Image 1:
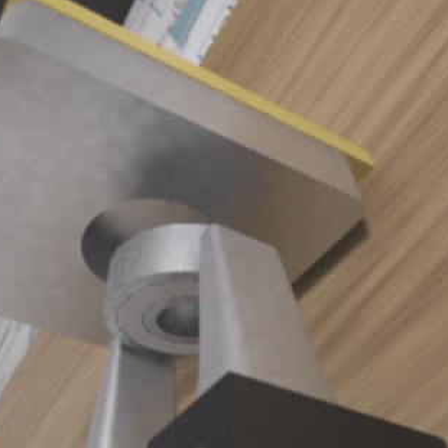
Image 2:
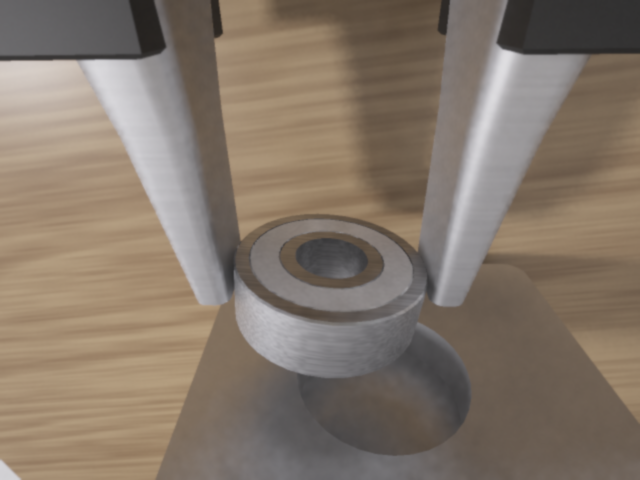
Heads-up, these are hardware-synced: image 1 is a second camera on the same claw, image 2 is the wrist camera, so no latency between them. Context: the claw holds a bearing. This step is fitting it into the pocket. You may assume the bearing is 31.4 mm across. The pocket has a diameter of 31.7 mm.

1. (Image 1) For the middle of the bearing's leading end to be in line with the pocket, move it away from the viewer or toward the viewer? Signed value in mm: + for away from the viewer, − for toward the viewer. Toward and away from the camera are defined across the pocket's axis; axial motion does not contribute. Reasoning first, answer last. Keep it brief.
Image 1: leading end at (189, 274), pocket at (151, 250)
Image 2: leading end at (325, 304), pocket at (381, 370)
Let g be the gap along the axis, d the offset away from image 1's camera, and s the offset to the right in image 1
s ≈ 7.9 mm
In image 1 it looks 4.4 mm out along the axis: 0.75 g + 0.67 d - 0.03 s = 4.4
In image 2 it looks -10.9 mm across the axis (right is positive): 0.77 d - 0.64 s = -10.9
Solving: g = 13.0 mm, d = -7.6 mm
=> 7.6

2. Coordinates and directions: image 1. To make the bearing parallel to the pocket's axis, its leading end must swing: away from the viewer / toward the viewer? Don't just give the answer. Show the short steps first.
Leading end at (189, 274)
10 mm back along its center line: (188, 320)
If it were straight, that would be at (190, 317)
The difference has a component of 2.9 px away from the viewer
At about 3.25 px/mm, that's 2.9 / 3.25 = 0.9 mm
Its back end leans asin(0.9 / 10) = 5° that way, so its leading end points toward the viewer
=> Away

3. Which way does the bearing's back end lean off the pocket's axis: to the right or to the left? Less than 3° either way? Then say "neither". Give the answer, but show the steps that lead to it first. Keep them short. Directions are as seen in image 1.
Leading end at (189, 274)
10 mm back along its center line: (188, 320)
If it were straight, that would be at (190, 317)
The difference has a component of 2.0 px to the left
At about 5.43 px/mm, that's 2.0 / 5.43 = 0.4 mm
Its back end leans asin(0.4 / 10) = 2° that way, so its leading end points to the right
=> neither

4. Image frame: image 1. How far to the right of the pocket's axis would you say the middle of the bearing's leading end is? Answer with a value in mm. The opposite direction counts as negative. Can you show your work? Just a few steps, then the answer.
Leading end at (189, 274), pocket at (151, 250)
Gap along the axis ≈ 13.0 mm
Pushed straight in, it lands at (187, 227)
Its miss has a component of 35.8 px to the right
Scale that way ≈ 4.53 px/mm
Offset = 35.8 / 4.53 = 7.9 mm
=> 7.9
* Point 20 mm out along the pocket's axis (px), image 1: (148, 327)
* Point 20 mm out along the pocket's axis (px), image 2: (390, 285)
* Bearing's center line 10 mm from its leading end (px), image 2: (331, 257)
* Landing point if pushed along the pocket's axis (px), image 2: (326, 355)
